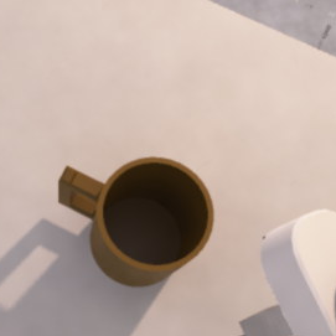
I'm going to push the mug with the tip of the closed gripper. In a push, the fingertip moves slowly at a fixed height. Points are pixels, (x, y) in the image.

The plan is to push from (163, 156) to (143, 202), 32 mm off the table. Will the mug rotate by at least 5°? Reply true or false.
false
